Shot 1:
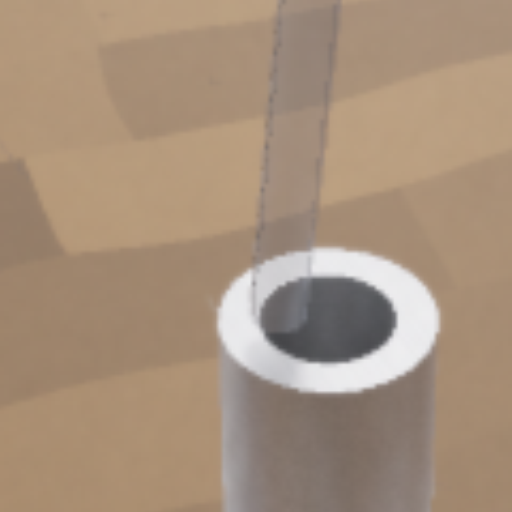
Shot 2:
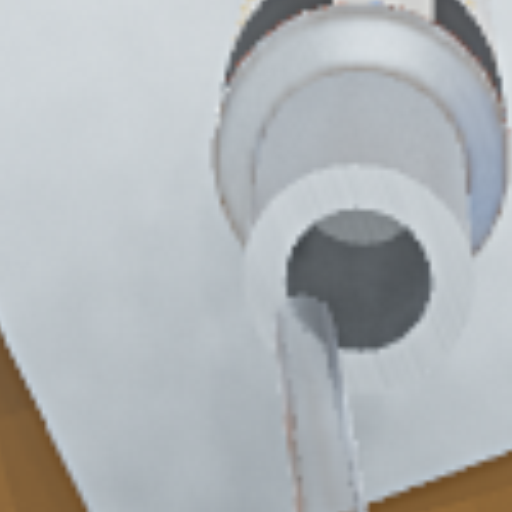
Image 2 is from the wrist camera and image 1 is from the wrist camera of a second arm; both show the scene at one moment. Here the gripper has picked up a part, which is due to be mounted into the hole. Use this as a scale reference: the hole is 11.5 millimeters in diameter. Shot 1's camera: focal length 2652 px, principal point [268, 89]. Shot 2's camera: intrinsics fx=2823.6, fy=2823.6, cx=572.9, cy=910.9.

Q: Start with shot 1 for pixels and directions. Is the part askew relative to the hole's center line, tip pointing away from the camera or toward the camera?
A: Away
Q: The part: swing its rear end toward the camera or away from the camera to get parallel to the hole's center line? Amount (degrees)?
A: Away, 3°
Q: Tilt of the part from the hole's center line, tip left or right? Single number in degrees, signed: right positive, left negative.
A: -5
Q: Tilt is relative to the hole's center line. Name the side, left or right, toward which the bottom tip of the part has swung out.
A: left
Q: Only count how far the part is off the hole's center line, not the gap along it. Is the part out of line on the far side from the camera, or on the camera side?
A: On the camera side, 2.9 mm.
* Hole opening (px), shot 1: [328, 318]
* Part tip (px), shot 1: [277, 312]
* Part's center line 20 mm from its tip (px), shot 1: [296, 123]
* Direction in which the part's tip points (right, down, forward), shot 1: [-0.07, 0.78, 0.62]
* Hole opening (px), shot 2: [358, 281]
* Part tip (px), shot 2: [302, 324]
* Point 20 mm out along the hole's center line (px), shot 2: [356, 362]
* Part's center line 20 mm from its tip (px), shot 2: [318, 425]
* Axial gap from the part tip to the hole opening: 3.0 mm
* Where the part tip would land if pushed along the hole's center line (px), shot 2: [303, 312]
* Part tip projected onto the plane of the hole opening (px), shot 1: [277, 341]
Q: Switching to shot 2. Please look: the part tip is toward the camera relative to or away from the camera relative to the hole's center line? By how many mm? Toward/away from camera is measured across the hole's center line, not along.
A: Away, 2.9 mm
